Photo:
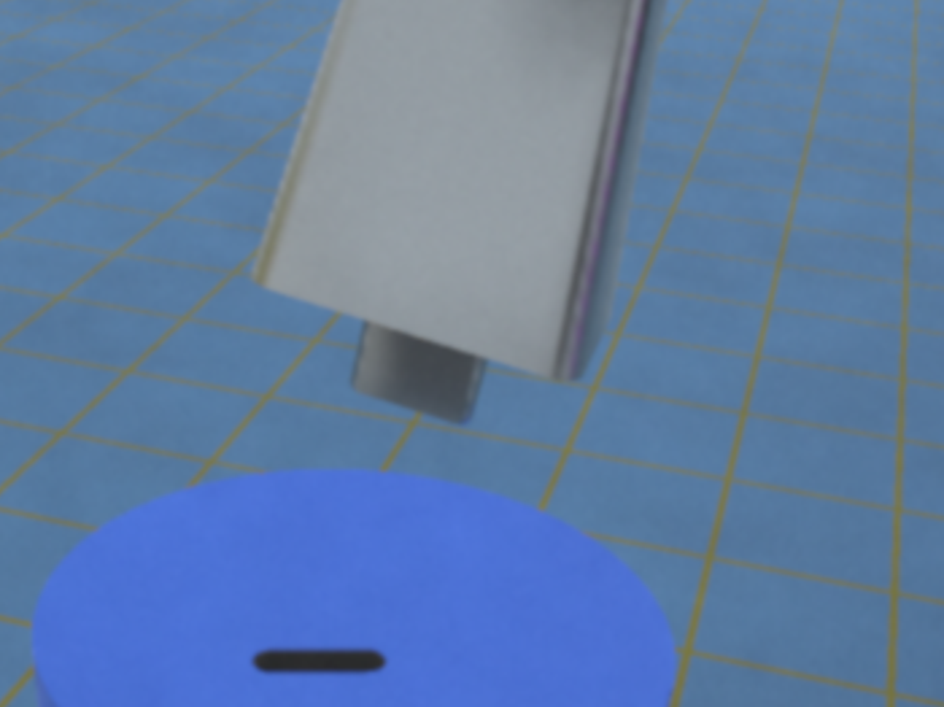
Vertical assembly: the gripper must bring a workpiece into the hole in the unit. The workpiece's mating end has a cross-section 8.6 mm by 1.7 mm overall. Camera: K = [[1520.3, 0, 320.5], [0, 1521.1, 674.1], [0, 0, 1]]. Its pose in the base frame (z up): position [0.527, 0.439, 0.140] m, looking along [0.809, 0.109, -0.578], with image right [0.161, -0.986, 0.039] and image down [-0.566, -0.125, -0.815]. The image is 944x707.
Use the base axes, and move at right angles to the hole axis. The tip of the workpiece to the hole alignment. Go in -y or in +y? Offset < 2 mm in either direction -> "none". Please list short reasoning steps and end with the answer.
Move right ≈ -5.2 mm, along [0.11, -0.99, 0.00]
Move away from the camera ≈ -0.8 mm, along [0.99, 0.11, 0.00]
y: -5.2 × -0.99 + -0.8 × 0.11 = 5.1 mm
Answer: +y

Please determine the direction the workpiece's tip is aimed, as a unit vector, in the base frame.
[-0.02, 0.15, -0.99]

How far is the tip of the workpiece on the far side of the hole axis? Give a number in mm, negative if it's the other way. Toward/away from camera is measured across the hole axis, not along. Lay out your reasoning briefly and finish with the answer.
Tip at [409, 403], hole at [319, 660]
Gap along the axis ≈ 20.7 mm
Pushed straight in, it lands at [389, 659]
Its miss has a component of 5.8 px away from the camera
Scale that way ≈ 7.68 px/mm
Offset = 5.8 / 7.68 = 0.8 mm
Answer: 0.8

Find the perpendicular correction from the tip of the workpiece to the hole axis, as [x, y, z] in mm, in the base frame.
[-1.3, 5.1, 0.0]

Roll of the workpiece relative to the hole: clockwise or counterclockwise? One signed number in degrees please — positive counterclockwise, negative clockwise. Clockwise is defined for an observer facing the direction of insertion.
-22

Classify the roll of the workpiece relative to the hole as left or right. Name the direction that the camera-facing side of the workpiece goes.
left

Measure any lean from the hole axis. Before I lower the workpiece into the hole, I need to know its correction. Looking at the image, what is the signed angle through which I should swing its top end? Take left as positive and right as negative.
9°

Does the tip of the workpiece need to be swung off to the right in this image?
Yes.

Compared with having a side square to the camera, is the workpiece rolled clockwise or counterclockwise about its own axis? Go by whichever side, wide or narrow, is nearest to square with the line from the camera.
clockwise
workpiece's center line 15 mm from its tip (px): [465, 181]
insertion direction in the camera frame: [-0.04, 0.82, 0.58]
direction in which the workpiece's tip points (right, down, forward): [-0.19, 0.80, 0.57]
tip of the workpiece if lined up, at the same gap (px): [331, 404]
